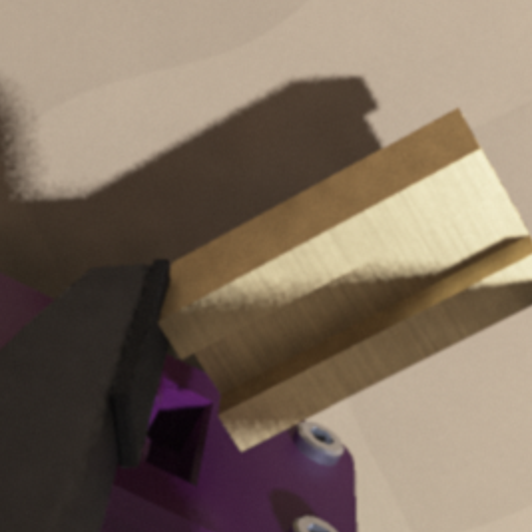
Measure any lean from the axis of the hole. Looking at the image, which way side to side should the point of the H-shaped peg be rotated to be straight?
Right
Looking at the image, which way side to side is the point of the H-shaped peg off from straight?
Left
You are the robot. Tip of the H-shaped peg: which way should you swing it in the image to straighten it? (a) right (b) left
a
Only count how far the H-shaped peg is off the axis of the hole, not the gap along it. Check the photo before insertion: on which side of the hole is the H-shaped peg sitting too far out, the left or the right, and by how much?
The right, 4.7 mm
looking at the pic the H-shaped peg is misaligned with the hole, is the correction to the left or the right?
to the left
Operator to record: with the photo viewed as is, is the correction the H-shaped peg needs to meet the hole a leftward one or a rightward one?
Leftward
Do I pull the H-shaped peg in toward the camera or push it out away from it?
Pull it in toward the camera, 2.8 mm.
